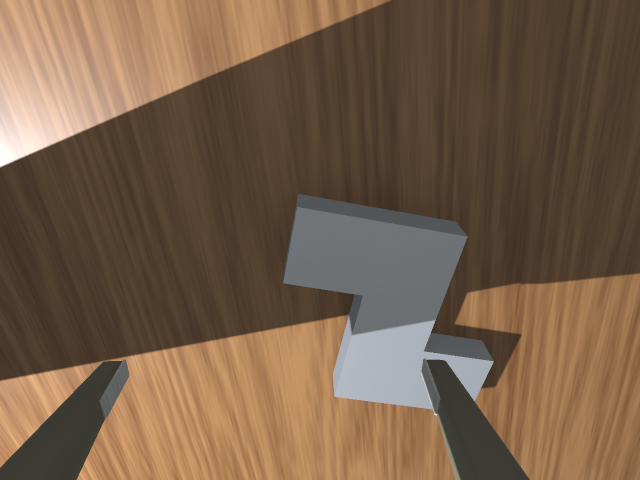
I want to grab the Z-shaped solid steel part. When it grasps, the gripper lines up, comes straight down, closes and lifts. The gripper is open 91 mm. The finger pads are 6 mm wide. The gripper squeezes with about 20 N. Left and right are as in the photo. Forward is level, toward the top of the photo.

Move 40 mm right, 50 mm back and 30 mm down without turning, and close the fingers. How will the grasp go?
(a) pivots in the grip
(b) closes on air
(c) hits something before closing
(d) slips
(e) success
d

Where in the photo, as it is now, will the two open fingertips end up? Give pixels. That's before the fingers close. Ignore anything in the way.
(274, 405) and (485, 404)

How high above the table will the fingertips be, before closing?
6 mm
